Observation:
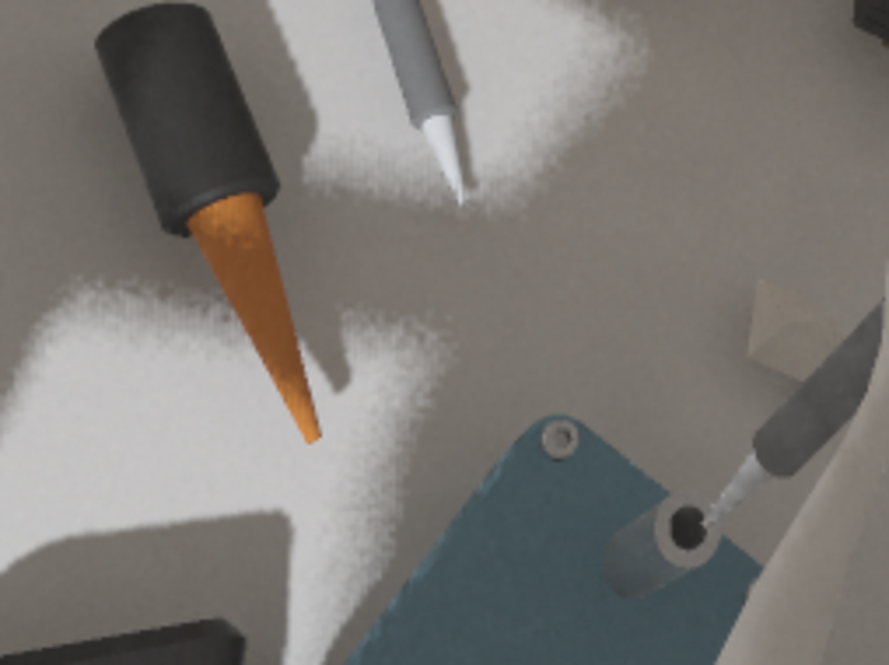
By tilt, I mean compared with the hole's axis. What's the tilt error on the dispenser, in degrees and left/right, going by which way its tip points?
5.9° left

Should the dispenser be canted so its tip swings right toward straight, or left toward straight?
Right

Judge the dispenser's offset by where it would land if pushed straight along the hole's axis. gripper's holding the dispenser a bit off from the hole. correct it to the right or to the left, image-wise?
to the left

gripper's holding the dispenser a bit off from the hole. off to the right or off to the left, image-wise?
to the right

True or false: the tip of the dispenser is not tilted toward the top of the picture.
True

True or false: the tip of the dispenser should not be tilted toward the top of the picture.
False

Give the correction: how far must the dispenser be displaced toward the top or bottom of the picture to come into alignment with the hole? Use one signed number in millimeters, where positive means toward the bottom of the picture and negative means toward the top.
+0.9 mm
